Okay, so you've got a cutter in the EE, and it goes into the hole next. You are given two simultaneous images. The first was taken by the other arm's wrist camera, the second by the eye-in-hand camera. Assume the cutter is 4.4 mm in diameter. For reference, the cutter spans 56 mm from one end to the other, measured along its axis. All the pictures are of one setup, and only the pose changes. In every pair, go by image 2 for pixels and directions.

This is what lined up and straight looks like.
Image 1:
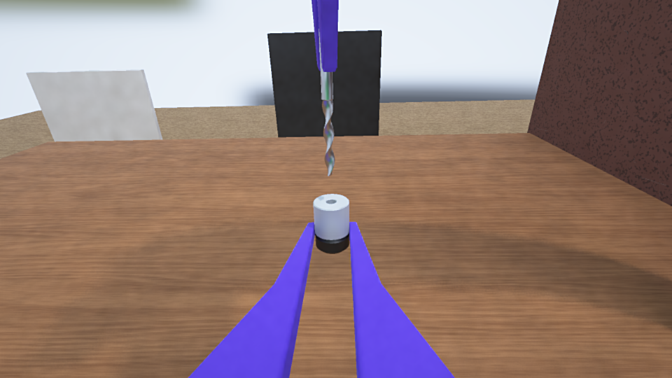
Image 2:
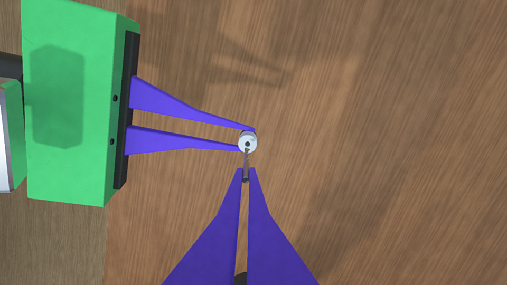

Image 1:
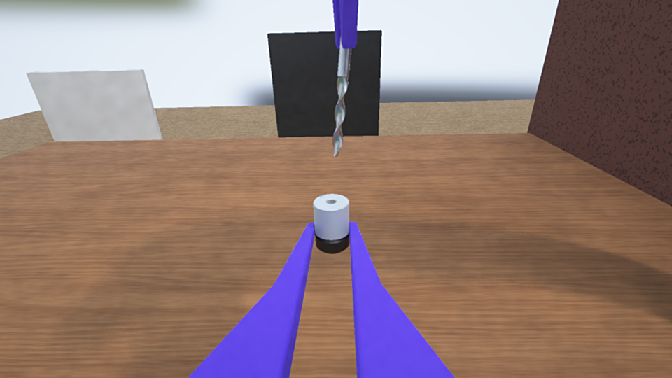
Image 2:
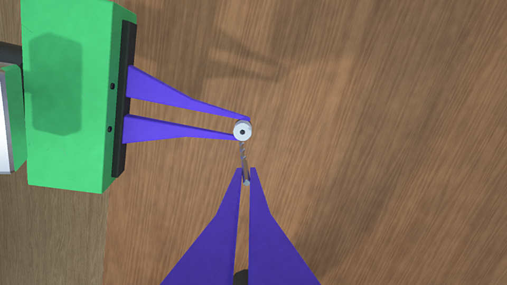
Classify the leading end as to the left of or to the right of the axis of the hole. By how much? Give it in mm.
Right, 0.6 mm

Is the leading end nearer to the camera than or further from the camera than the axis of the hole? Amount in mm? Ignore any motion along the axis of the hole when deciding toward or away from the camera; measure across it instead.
Further, 2.9 mm

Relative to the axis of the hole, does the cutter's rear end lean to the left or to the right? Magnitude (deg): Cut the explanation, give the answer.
Right, 6°

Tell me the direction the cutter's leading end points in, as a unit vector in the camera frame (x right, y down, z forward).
[-0.10, -0.42, 0.90]

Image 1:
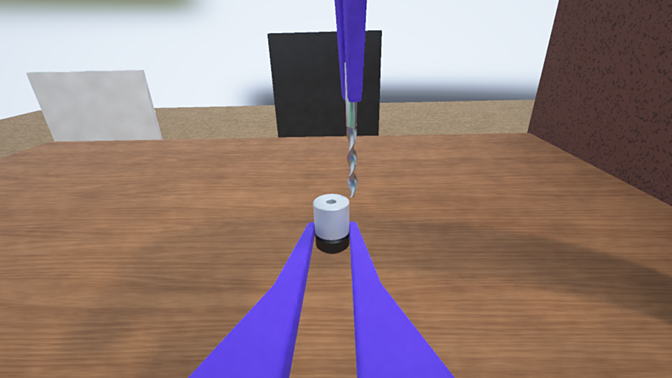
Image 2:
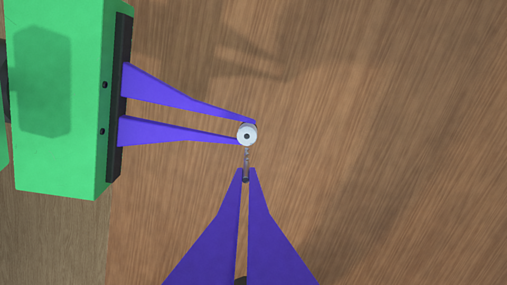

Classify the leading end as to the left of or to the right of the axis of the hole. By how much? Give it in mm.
Right, 2.3 mm

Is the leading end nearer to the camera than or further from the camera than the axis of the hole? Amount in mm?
Further, 9.8 mm

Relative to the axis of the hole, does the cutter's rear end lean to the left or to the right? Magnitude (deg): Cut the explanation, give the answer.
Right, 2°

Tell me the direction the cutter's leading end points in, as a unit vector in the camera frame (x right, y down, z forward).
[-0.01, -0.29, 0.96]

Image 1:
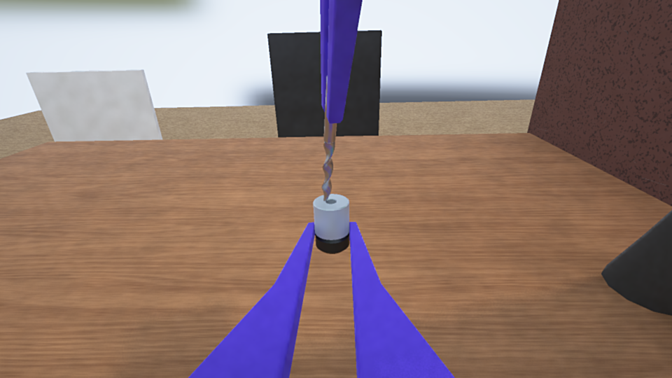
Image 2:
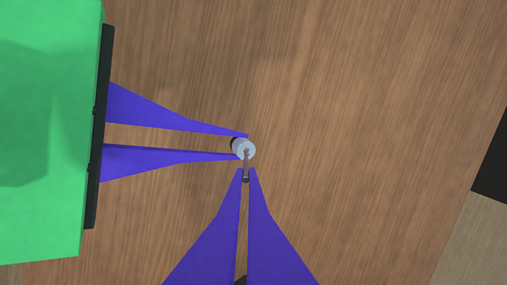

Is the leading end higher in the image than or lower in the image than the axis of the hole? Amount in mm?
Higher, 2.3 mm

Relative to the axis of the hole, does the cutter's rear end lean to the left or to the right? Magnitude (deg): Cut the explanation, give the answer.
Left, 20°

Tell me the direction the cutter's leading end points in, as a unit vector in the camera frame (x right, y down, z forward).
[-0.01, -0.29, 0.96]
